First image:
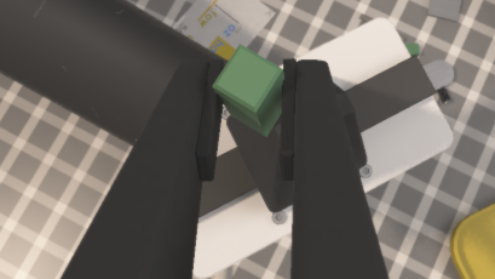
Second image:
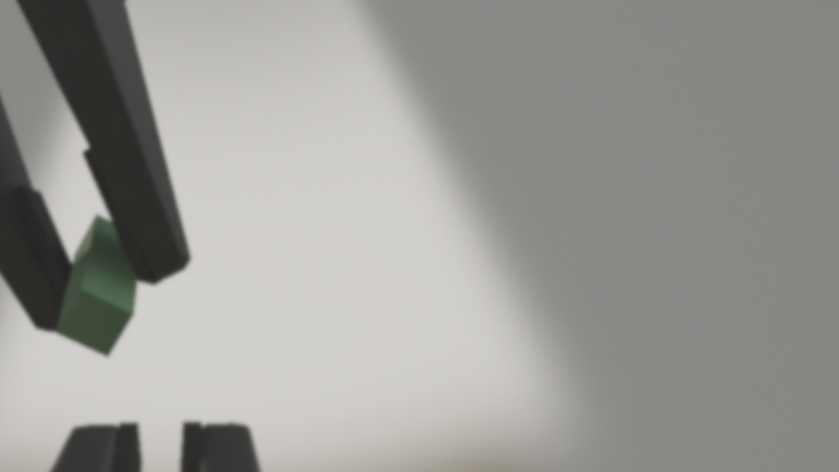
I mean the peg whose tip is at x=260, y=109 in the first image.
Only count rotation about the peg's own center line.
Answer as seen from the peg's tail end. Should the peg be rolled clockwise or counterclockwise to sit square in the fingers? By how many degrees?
32° counterclockwise
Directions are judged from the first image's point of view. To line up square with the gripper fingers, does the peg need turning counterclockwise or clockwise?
Counterclockwise
